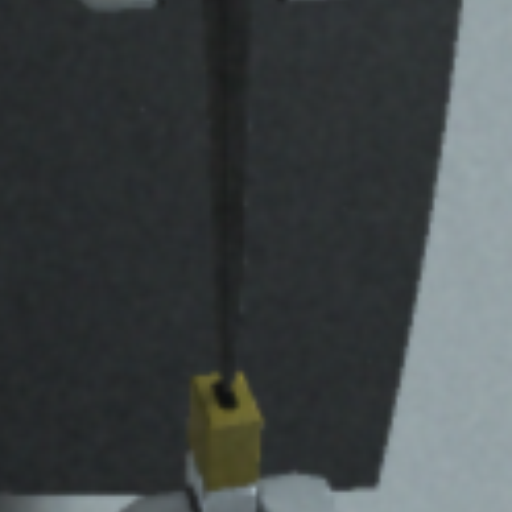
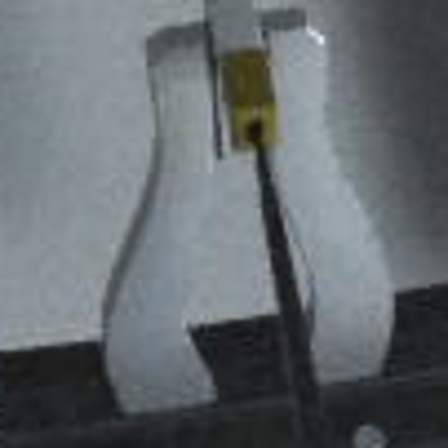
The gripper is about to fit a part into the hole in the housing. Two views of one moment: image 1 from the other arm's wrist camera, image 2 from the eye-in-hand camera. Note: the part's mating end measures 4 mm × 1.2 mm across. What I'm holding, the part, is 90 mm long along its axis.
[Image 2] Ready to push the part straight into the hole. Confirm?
Yes. It's lined up and straight, so guide it straight in.
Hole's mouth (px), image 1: (224, 395)
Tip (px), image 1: (225, 385)
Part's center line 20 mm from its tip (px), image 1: (227, 174)
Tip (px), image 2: (257, 141)
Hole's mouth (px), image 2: (255, 132)
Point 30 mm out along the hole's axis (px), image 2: (310, 412)
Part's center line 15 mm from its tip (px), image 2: (283, 274)
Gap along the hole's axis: 1.1 mm
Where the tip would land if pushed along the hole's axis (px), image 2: (255, 132)
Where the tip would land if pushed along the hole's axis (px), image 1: (225, 395)
